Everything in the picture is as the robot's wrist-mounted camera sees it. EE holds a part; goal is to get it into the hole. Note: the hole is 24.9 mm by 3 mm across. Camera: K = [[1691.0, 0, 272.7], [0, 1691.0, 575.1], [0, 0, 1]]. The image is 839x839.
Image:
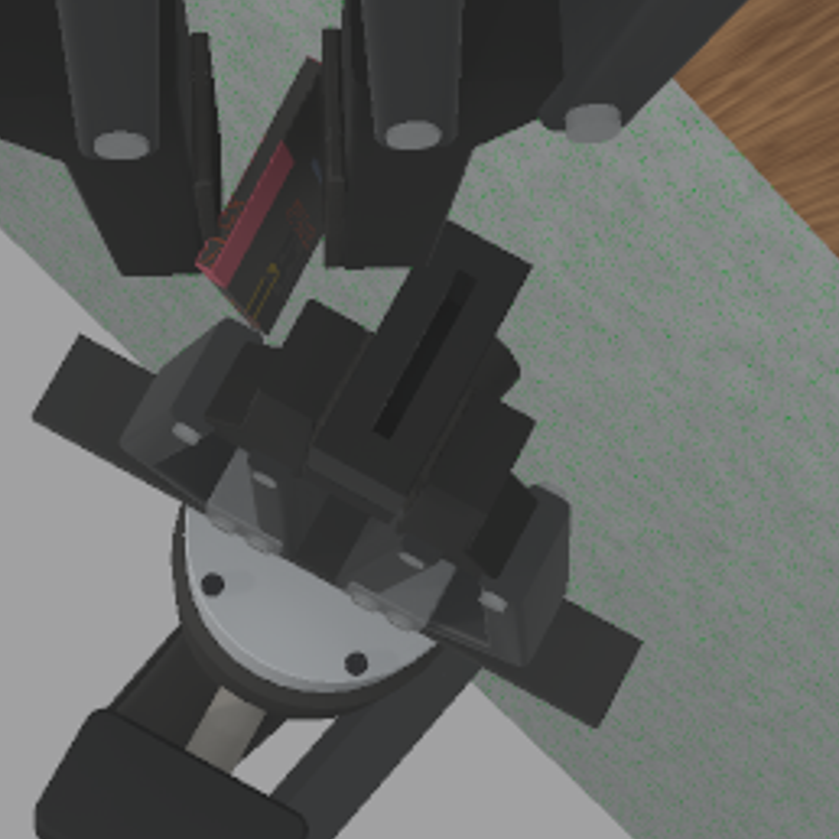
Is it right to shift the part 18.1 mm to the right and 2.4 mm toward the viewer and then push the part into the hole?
No. Swing the part's rear end 11° to the right and 7° away from the viewer, pivoting on its leading end. Then make that move, and slide it straight in.
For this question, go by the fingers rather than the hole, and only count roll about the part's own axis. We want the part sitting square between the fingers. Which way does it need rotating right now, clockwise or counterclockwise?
It needs rotating counterclockwise, by 31°.
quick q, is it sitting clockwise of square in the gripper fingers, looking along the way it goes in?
yes
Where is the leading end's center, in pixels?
[308, 244]
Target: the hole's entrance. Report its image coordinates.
[424, 354]
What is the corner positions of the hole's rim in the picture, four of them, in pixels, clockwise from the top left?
[458, 269], [478, 279], [389, 440], [369, 429]
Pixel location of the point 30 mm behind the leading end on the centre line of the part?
[263, 169]
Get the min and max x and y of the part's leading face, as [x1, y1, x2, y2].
[253, 152, 364, 336]
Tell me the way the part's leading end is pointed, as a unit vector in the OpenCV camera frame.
[0.18, 0.07, 0.98]
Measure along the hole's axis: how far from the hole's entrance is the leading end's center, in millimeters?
20.0 mm
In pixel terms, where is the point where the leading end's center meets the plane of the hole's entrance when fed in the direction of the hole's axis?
[299, 293]
